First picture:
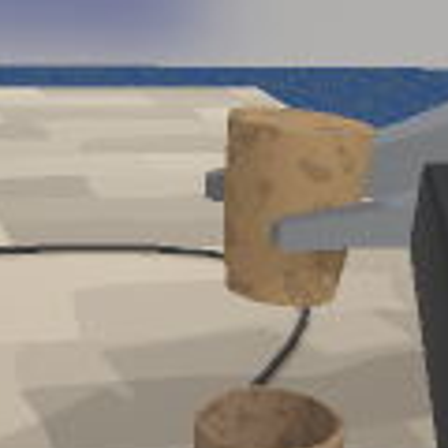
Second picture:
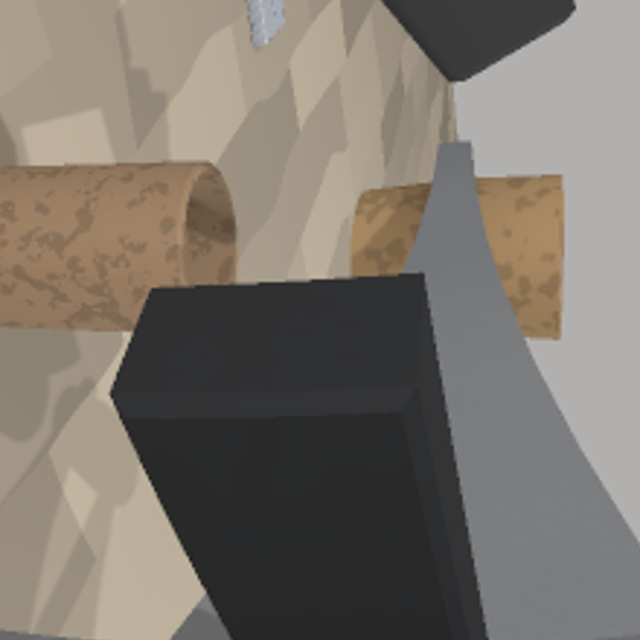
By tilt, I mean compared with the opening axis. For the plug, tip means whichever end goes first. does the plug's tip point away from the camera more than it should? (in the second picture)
yes
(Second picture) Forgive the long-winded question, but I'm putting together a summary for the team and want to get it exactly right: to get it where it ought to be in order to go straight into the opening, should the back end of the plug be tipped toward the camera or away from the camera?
Away
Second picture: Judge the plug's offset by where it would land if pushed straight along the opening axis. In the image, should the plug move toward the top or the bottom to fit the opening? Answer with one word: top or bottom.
top
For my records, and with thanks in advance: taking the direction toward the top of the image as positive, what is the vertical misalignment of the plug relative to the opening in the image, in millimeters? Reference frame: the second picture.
-1.2 mm
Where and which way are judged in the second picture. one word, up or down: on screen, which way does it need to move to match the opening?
up
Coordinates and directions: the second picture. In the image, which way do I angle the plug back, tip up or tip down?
Tip down
